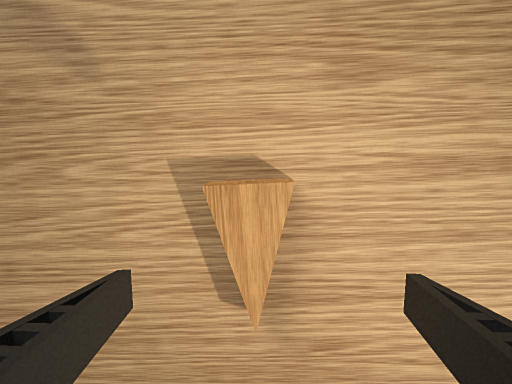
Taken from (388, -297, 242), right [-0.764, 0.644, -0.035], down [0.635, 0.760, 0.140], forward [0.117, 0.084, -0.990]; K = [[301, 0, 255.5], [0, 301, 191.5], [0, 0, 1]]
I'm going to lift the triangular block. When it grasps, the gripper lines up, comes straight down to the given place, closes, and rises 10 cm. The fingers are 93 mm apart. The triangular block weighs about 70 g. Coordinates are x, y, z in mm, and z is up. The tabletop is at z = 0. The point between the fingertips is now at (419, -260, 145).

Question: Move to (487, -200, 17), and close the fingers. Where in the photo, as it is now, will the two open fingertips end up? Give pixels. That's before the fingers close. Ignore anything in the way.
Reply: (191, 320) and (307, 323)

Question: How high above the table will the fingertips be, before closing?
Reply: 17 mm

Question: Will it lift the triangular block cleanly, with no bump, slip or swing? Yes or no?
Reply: Yes
